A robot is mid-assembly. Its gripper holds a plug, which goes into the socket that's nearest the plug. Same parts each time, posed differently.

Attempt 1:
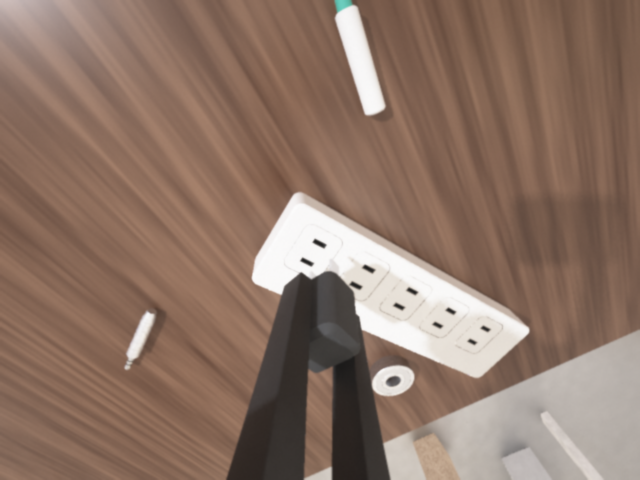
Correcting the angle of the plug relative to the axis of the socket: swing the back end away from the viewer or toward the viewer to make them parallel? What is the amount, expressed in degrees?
5° toward

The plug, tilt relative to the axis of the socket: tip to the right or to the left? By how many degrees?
9° right
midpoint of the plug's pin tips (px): (324, 268)
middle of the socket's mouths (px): (313, 253)
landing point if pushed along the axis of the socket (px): (321, 257)
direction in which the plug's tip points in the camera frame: [0.02, -0.53, 0.85]
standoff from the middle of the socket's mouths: 11 mm

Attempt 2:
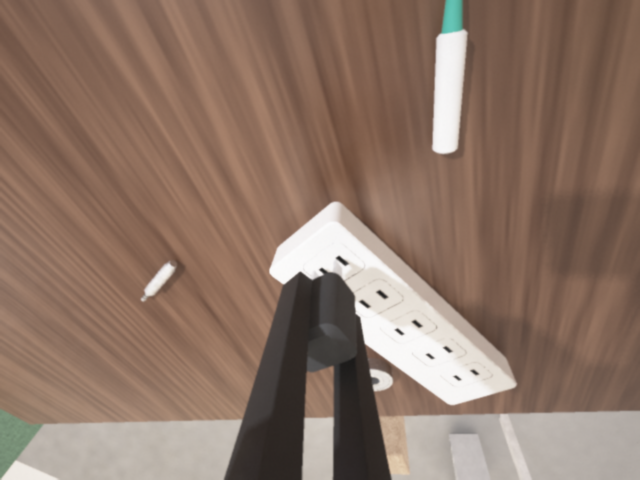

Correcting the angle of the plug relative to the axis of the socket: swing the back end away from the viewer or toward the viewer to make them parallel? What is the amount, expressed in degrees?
5° away

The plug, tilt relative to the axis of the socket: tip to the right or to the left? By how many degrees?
1° left
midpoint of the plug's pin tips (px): (327, 269)
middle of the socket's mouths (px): (333, 266)
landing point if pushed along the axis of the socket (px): (328, 260)
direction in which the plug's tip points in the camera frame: [0.08, -0.52, 0.85]
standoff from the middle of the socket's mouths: 7 mm

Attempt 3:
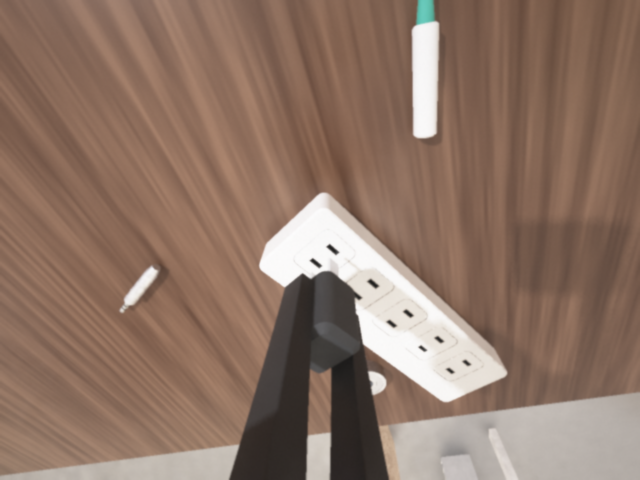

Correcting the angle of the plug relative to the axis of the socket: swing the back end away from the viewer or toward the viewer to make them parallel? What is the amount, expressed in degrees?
0°

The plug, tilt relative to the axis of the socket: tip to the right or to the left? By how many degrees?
0°
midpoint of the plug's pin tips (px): (324, 268)
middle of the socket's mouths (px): (324, 256)
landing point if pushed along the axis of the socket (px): (324, 256)
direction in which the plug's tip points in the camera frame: [0.02, -0.53, 0.85]
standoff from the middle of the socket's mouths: 10 mm

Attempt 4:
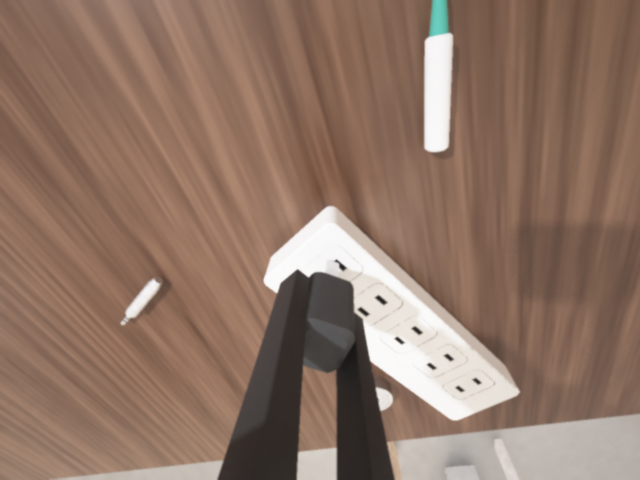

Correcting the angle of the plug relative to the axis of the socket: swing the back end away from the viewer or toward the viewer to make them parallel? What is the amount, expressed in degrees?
3° away

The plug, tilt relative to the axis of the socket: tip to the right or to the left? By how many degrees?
3° right
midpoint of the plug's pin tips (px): (328, 271)
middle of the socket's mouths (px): (330, 272)
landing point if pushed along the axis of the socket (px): (328, 269)
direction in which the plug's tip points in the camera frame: [0.08, -0.47, 0.88]
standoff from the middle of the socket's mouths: 2 mm

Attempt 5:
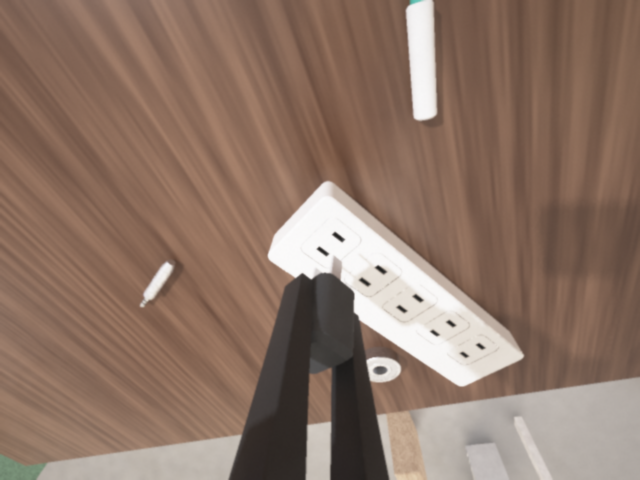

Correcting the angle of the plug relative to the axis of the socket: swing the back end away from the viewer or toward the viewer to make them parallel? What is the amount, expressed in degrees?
5° toward

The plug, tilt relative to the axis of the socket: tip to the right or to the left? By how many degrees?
4° right
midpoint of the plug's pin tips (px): (328, 264)
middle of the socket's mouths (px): (330, 244)
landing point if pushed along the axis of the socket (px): (328, 246)
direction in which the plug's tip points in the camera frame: [0.11, -0.62, 0.78]
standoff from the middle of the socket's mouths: 16 mm

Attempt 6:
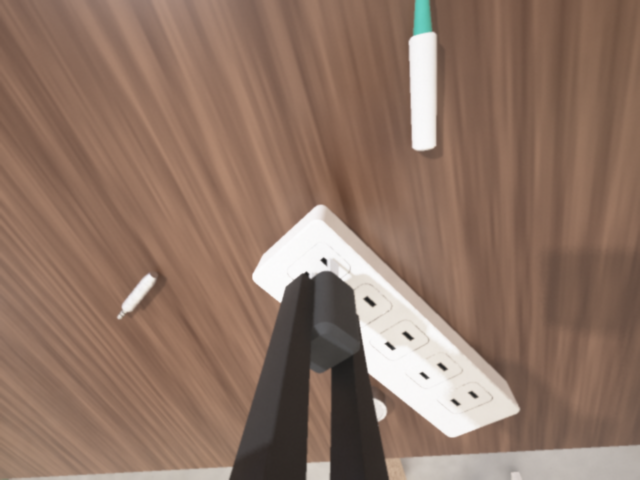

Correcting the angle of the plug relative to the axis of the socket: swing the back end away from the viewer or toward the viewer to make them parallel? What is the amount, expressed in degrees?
3° toward

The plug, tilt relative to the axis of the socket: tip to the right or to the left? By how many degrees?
5° left
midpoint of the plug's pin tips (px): (324, 268)
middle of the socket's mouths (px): (318, 270)
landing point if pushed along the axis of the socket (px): (324, 266)
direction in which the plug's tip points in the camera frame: [0.02, -0.53, 0.85]
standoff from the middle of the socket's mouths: 2 mm
